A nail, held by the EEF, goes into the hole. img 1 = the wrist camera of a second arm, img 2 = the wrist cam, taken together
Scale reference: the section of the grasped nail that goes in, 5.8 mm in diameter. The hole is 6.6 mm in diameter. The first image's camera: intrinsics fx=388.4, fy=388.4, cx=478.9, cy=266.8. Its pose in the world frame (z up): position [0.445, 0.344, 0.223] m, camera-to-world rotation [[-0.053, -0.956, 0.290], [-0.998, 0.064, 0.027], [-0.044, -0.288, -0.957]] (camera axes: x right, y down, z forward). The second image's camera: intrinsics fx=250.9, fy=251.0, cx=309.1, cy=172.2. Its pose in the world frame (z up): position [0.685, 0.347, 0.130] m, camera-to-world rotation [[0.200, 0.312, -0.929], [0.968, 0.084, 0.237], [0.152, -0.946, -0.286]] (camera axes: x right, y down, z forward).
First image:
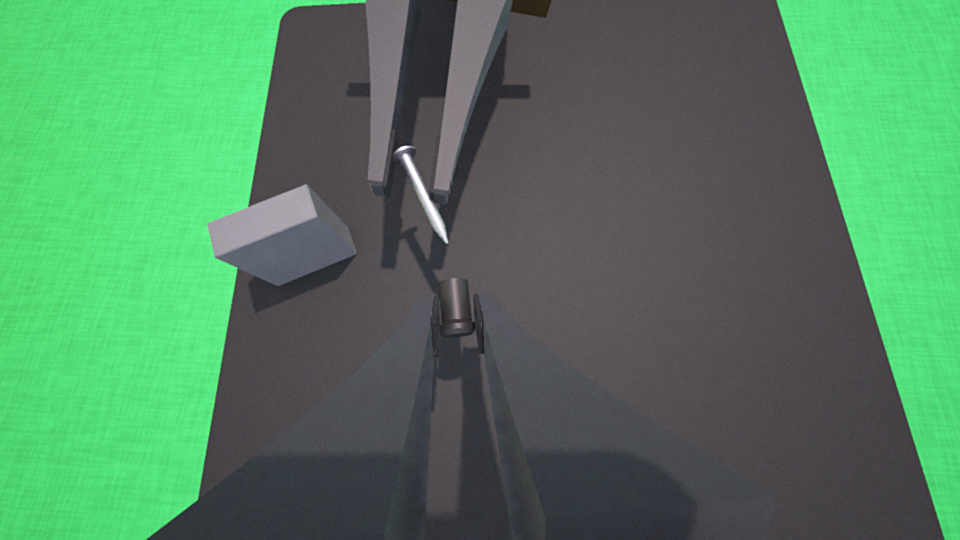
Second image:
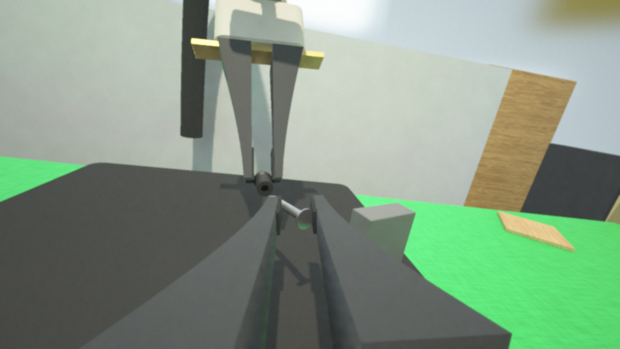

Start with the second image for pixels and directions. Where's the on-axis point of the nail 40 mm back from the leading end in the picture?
(297, 214)

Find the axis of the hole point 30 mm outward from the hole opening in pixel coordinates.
(269, 204)

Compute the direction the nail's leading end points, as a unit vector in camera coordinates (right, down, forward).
[-0.58, -0.20, 0.79]

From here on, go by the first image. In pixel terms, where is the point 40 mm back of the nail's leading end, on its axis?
(411, 170)

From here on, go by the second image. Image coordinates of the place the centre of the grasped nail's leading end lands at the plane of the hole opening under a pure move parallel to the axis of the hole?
(266, 187)

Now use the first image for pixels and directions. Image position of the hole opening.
(453, 282)

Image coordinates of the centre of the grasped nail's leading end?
(447, 243)

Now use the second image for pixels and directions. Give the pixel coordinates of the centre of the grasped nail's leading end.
(268, 196)

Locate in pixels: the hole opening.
(265, 188)

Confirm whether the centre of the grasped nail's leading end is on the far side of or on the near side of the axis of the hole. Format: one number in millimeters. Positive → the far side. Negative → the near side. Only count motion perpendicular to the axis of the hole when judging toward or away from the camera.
-0.9

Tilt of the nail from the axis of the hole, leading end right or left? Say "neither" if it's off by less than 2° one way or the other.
left

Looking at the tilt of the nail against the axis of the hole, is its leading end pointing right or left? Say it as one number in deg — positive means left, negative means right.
21

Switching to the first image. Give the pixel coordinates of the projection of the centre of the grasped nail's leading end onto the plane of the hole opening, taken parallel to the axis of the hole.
(450, 281)

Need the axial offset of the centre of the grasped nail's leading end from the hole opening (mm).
18.5 mm

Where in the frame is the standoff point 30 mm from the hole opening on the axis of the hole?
(447, 221)

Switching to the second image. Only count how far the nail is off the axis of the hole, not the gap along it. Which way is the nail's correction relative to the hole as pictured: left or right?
Left

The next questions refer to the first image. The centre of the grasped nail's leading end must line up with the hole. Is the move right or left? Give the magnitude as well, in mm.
right, 1.0 mm

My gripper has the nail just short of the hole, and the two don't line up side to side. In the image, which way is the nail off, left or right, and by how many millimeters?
Left, 1.0 mm
